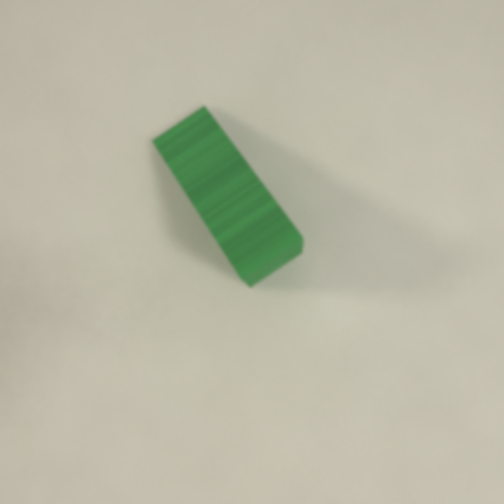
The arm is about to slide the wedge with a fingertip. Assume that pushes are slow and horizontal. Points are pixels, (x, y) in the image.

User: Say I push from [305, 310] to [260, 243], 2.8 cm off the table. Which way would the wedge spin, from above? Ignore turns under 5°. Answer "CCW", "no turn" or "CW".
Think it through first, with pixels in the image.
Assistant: In the image, it goes mostly up.
The center of mass is at [238, 212]. Projected to the push's height, it's at [235, 206].
The push's line passes through the center of mass.
Pushing up, through the center of mass, slides it with almost no turn.
Answer: no turn
